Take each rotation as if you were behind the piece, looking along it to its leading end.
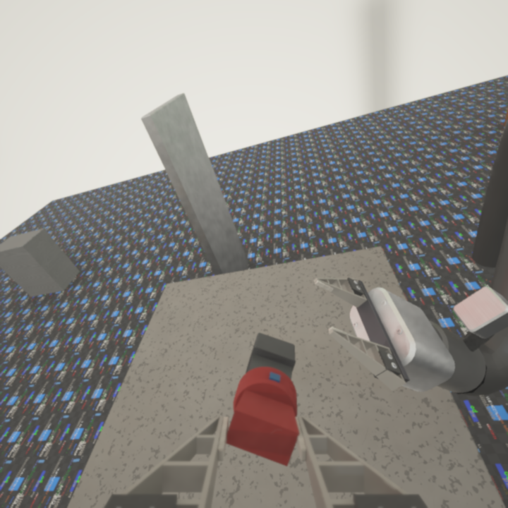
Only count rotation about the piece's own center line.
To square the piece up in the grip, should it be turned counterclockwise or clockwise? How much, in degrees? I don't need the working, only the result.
17° counterclockwise
